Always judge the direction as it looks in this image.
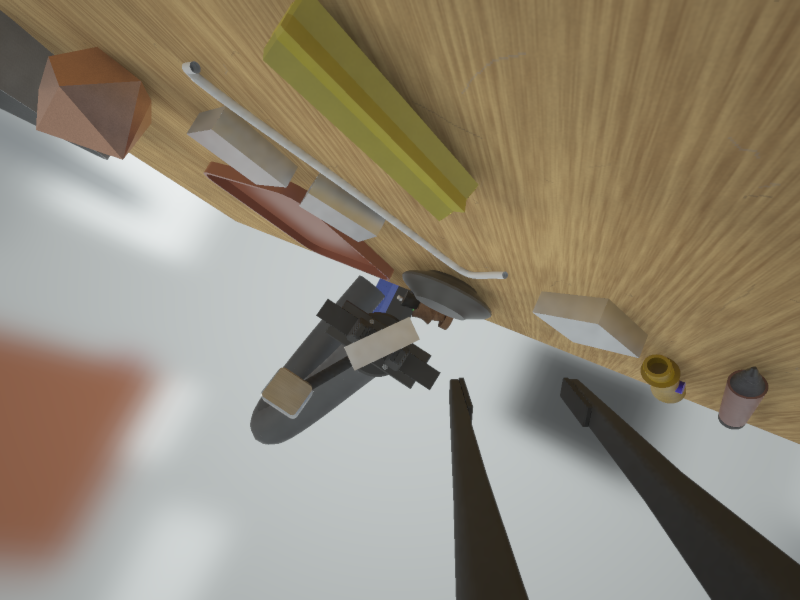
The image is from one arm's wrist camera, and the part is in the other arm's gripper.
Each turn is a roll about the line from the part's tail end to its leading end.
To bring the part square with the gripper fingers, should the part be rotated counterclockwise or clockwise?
counterclockwise
